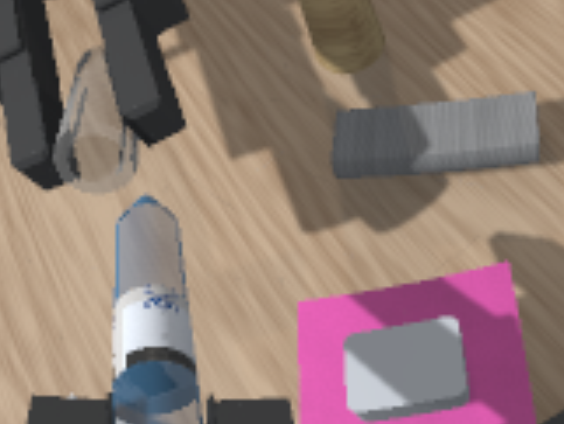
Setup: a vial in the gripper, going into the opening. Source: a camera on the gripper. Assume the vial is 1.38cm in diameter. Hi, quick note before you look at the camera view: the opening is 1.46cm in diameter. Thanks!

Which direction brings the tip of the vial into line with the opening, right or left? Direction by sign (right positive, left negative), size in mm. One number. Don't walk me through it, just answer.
-13.2
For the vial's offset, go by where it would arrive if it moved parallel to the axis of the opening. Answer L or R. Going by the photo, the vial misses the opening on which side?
R
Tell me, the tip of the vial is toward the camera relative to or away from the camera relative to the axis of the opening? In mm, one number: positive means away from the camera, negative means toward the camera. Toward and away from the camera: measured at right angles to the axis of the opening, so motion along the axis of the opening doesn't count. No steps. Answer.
-1.7
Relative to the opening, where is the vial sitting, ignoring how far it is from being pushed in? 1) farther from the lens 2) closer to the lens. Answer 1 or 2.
2
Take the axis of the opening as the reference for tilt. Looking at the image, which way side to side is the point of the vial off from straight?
Left
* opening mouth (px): [95, 159]
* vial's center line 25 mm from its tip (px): [149, 261]
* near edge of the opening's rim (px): [97, 135]
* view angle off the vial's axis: 31.8 degrees
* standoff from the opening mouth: 21.2 mm
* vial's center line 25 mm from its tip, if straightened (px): [144, 261]
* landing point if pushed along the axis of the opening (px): [147, 158]
